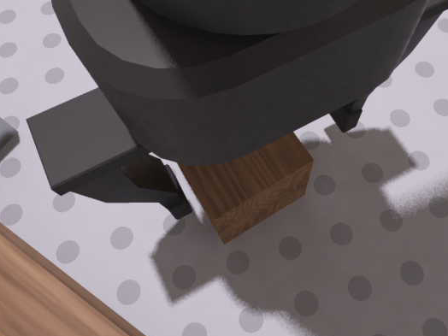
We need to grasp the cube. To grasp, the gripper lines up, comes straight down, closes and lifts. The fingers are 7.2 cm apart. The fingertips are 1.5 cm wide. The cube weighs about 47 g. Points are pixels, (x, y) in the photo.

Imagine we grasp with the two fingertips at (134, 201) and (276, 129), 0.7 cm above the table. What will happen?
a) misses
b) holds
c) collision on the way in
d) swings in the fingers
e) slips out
b
